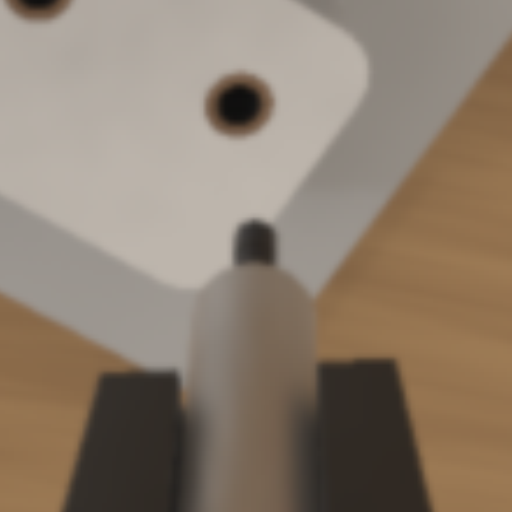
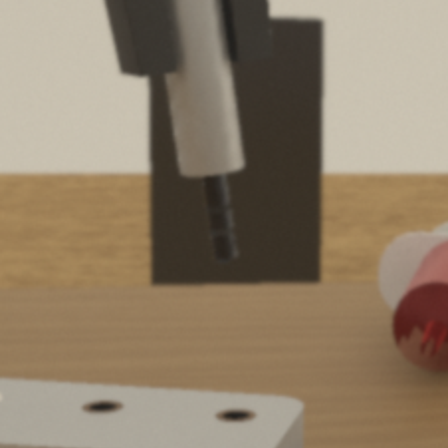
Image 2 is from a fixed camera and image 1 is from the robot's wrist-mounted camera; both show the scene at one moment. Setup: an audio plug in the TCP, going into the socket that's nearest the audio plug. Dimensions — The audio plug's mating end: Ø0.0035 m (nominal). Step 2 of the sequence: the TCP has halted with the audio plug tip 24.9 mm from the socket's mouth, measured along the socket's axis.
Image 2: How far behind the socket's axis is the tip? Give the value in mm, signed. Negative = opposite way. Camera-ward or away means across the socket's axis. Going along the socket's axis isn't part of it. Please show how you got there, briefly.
Image 2: tip at (225, 260), socket at (235, 415)
Image 1: tip at (255, 236), socket at (239, 105)
Let g be the gap along the axis, d the offset away from image 2's camera, and s the offset to the right in image 2
s ≈ -1.5 mm
In image 2 it looks 23.2 mm out along the axis: 0.95 g + 0.32 d = 23.2
In image 1 it looks 10.4 mm out along the axis: 0.41 g - 0.74 d + 0.53 s = 10.4
Solving: g = 24.9 mm, d = -1.3 mm
Final answer: -1.3
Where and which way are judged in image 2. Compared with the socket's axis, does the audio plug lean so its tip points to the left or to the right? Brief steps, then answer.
Tip at (225, 260)
30 mm back along its center line: (196, 60)
If it were straight, that would be at (225, 58)
The difference has a component of 28.8 px to the left
At about 7.02 px/mm, that's 28.8 / 7.02 = 4.1 mm
Its back end leans asin(4.1 / 30) = 8° that way, so its tip points to the right
Final answer: Right
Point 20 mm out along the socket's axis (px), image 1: (269, 201)
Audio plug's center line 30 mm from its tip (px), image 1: (251, 431)
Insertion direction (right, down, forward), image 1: [-0.18, -0.38, 0.91]
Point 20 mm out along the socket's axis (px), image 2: (235, 289)
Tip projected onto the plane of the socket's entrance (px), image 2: (226, 418)
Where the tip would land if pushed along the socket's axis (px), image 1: (219, 113)
